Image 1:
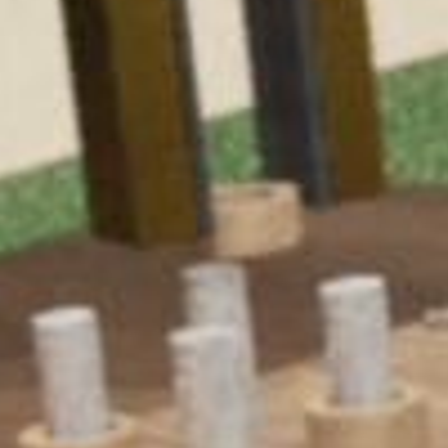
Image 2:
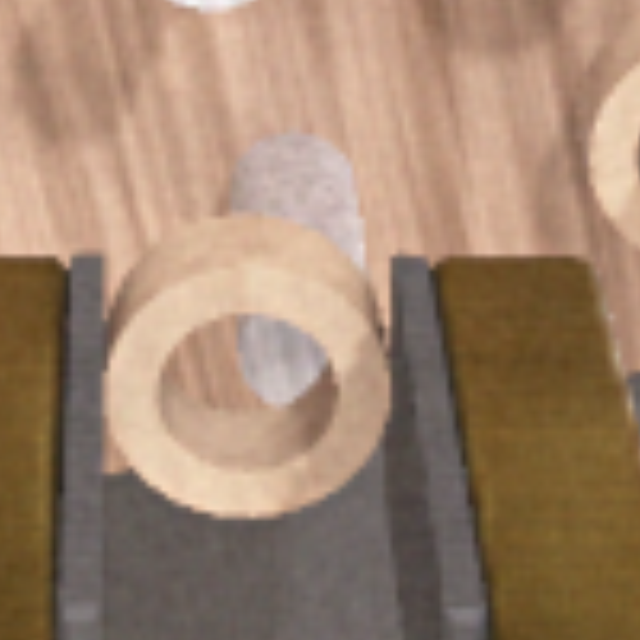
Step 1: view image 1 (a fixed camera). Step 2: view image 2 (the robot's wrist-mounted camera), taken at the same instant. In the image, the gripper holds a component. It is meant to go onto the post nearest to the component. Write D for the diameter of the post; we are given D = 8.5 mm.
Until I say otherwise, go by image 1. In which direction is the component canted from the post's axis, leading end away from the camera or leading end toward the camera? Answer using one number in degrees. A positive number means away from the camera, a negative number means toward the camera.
0

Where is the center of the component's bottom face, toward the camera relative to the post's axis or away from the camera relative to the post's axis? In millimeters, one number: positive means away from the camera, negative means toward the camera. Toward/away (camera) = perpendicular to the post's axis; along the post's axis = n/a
-0.4

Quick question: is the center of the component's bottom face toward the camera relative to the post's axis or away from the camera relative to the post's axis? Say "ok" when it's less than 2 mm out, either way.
ok

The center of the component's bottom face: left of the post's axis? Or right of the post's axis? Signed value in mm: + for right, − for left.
4.8

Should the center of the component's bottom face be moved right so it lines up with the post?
no

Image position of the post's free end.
[212, 270]

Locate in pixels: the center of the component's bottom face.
[244, 245]

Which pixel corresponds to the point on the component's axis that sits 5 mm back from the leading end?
[239, 210]

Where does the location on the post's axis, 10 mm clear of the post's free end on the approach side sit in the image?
[203, 199]

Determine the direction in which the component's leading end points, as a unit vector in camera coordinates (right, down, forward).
[0.12, 0.94, 0.31]

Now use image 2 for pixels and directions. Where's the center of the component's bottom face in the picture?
[244, 336]

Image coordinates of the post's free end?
[307, 353]

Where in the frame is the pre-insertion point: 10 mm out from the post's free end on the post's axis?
[315, 434]

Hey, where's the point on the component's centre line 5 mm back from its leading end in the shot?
[246, 377]

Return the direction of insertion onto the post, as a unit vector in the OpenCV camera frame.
[0.03, -0.40, 0.91]

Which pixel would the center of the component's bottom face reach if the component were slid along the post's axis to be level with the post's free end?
[242, 313]

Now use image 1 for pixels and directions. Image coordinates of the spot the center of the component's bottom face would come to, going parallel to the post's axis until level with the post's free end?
[246, 266]
